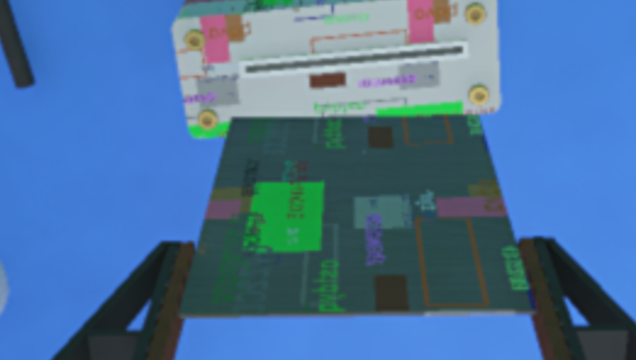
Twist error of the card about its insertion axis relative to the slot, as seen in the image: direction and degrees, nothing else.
clockwise 5°
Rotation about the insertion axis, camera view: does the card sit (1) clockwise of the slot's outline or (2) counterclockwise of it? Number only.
1
